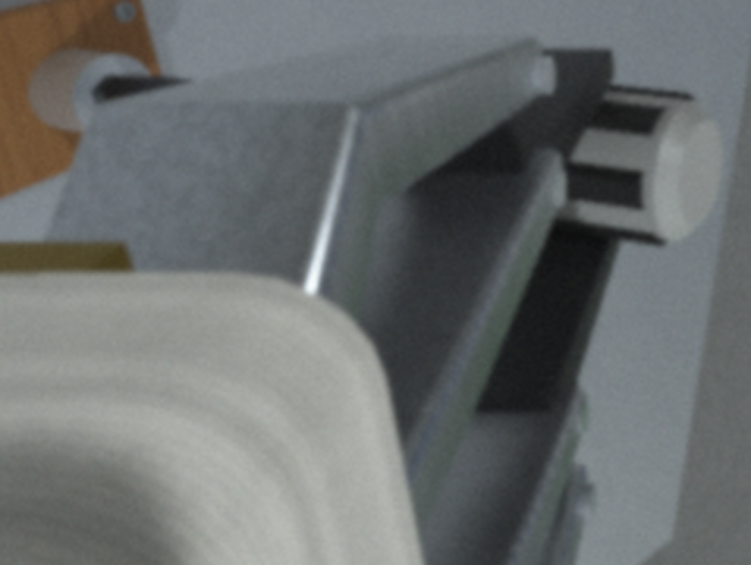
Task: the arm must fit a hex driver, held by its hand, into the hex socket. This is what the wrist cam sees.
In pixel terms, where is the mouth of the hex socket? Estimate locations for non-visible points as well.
(115, 95)
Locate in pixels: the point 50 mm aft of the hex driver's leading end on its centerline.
(308, 118)
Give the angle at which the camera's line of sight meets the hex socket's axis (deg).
38 deg
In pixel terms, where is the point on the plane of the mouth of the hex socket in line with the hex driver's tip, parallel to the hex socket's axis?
(102, 90)
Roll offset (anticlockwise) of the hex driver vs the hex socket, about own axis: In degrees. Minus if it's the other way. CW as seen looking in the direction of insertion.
15
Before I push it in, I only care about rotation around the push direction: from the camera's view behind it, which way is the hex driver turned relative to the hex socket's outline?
Counterclockwise
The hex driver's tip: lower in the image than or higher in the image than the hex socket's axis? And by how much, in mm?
Higher, 1 mm
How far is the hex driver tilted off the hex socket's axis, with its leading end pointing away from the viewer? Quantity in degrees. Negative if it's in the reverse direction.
2
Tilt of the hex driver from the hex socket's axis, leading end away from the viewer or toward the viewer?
Away
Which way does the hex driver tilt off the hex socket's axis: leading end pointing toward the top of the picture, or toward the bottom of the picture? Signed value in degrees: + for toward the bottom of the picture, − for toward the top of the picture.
0
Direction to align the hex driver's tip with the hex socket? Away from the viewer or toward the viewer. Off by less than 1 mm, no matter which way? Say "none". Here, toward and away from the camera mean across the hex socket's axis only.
Away
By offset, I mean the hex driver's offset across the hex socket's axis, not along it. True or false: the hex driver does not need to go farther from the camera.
False
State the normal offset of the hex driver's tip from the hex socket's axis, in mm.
3 mm
